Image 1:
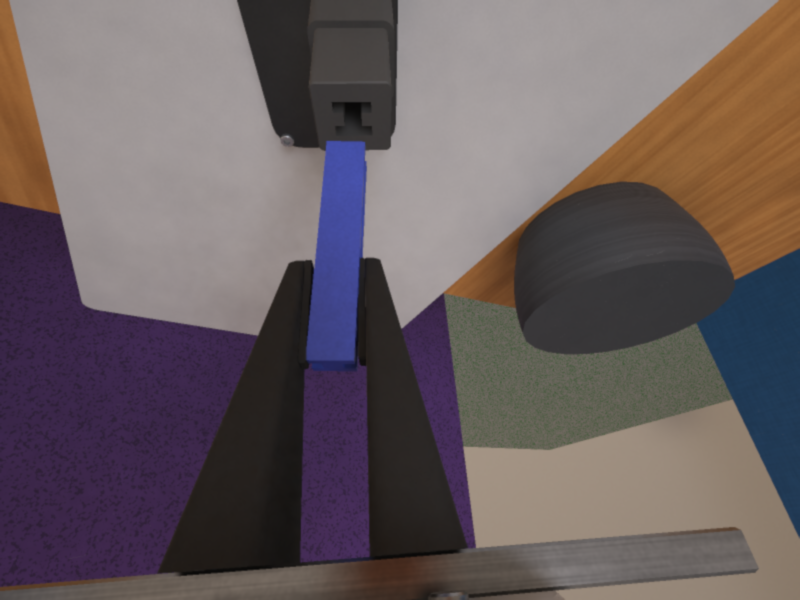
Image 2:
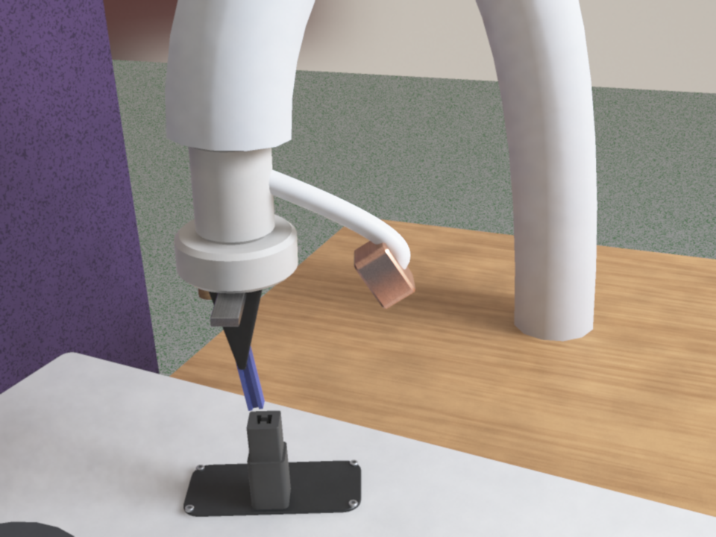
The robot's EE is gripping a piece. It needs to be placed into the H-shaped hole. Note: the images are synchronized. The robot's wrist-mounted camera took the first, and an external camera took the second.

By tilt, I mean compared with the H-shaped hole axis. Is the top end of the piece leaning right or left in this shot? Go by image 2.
Left.

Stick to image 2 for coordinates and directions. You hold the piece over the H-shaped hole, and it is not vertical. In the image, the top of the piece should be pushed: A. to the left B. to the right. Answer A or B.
B
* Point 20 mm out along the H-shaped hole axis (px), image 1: (352, 169)
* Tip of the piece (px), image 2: (256, 406)
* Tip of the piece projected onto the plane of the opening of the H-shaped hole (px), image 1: (348, 132)
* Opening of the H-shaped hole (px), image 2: (263, 419)

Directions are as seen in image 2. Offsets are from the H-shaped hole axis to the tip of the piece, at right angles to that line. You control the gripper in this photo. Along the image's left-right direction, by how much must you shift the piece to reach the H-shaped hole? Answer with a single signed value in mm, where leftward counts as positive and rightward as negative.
-3.9 mm

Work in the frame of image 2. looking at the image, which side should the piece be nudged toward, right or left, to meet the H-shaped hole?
right
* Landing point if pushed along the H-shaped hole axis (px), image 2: (257, 418)
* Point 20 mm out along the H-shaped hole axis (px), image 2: (261, 393)

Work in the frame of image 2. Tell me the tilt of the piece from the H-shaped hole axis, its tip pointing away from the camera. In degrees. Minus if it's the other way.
-4.3
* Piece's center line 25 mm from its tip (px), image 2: (248, 373)
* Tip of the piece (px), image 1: (347, 155)
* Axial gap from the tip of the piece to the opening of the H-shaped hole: 9.5 mm
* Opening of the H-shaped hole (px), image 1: (352, 119)
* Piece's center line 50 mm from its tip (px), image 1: (335, 327)

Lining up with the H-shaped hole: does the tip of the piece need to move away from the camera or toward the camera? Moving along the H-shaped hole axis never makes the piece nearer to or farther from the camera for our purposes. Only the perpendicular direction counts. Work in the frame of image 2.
Toward
